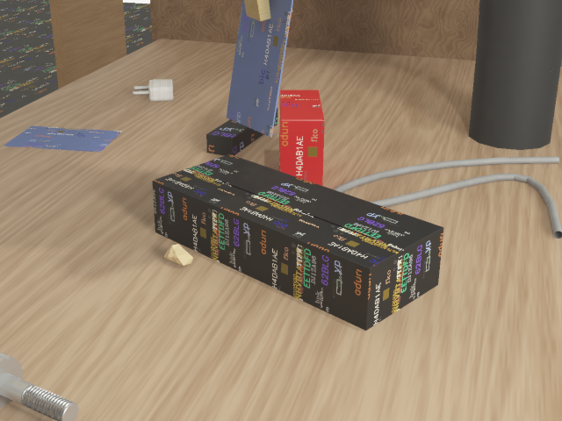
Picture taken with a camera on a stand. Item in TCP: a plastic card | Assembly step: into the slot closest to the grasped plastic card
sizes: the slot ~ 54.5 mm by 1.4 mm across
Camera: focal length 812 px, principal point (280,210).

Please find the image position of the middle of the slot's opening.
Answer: (251,192)
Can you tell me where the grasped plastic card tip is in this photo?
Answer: (248,127)
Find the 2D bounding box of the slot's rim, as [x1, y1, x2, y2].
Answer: [221, 181, 283, 204]
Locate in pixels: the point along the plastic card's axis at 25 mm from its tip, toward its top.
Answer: (254,85)
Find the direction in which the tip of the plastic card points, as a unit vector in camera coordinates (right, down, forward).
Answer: [-0.16, 0.95, 0.26]
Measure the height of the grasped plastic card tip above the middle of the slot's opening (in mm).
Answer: 43.1
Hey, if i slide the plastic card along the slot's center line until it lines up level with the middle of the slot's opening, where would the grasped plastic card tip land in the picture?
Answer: (248,193)
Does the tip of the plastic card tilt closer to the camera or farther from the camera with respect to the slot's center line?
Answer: closer
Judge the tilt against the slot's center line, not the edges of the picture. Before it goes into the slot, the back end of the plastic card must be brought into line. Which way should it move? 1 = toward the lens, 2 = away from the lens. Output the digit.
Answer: 1
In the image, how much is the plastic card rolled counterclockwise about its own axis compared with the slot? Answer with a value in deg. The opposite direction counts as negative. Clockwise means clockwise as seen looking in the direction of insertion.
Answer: -16
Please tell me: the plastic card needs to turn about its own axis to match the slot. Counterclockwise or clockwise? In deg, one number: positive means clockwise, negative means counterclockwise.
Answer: -16
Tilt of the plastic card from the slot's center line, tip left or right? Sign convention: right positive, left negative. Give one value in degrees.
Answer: -9
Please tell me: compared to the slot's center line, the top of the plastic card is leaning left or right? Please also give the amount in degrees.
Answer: 9 deg right
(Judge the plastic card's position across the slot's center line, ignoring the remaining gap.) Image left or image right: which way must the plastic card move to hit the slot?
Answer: Image right
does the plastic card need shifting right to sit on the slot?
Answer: yes
